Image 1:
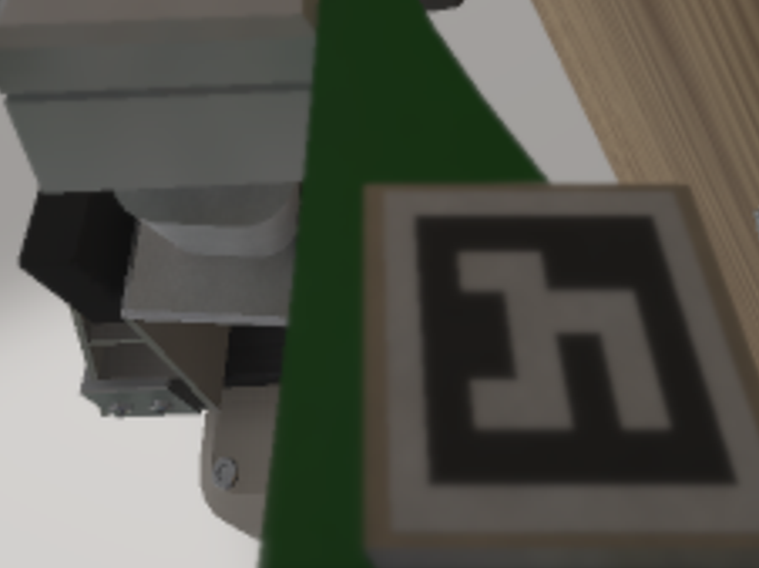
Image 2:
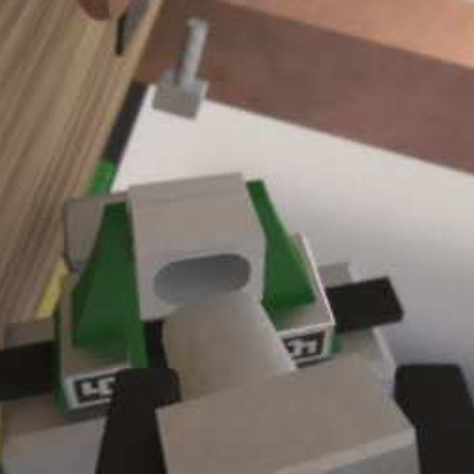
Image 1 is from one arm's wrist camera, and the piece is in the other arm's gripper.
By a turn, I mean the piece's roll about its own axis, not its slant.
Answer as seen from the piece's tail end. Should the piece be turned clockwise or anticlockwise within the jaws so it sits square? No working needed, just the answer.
Clockwise

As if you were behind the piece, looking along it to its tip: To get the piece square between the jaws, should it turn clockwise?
Yes

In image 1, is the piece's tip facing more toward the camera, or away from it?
Toward

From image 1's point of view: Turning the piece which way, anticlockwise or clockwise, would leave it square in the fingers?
Anticlockwise

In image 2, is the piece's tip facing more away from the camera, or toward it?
Away
